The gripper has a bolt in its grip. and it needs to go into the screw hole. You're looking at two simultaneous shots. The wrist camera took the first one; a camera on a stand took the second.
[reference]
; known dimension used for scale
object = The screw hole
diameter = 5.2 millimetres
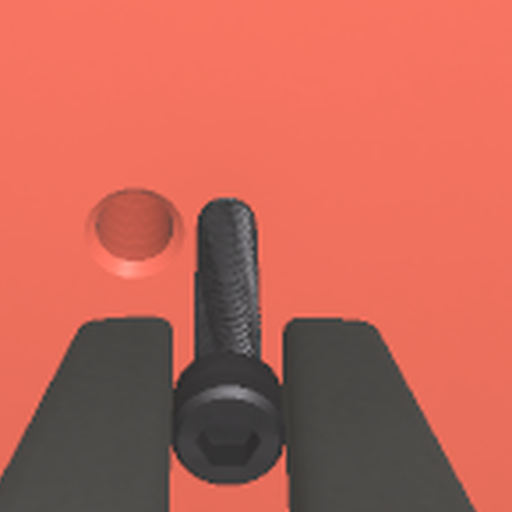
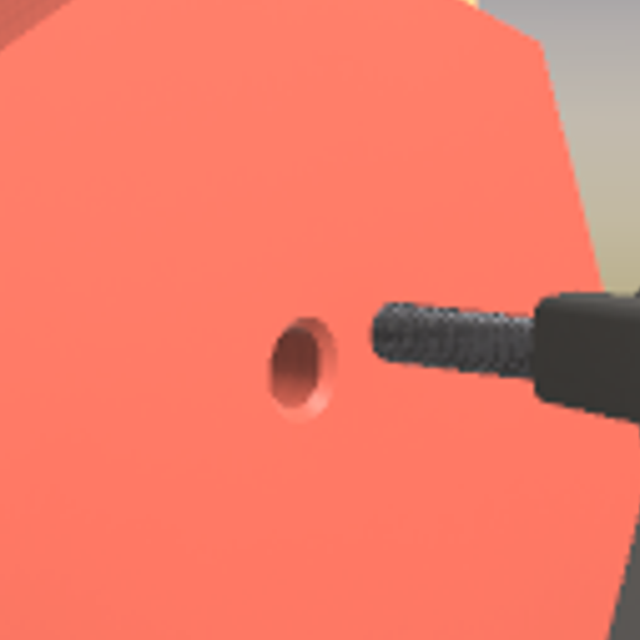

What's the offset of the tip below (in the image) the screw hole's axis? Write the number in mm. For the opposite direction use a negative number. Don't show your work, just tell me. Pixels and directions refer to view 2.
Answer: -3.1
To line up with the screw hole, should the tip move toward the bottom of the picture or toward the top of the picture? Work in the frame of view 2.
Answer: Down
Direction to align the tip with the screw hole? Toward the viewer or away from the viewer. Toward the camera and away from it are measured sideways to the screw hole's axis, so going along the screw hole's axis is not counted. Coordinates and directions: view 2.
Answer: Toward
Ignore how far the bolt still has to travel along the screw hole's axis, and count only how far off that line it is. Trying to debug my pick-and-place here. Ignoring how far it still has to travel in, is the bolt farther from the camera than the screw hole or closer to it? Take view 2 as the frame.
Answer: Farther
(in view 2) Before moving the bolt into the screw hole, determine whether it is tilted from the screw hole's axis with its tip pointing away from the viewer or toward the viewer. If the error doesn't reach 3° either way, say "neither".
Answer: neither
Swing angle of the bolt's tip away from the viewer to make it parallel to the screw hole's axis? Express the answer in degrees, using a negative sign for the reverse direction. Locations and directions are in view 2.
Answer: -1
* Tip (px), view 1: [226, 222]
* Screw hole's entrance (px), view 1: [134, 233]
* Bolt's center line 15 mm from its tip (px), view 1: [227, 355]
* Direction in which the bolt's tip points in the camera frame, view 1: [0.00, -0.27, 0.96]
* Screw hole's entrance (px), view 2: [303, 369]
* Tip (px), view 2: [389, 331]
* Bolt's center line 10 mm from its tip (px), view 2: [511, 346]
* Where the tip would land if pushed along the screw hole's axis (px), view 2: [365, 328]
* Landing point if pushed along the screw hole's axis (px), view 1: [225, 207]
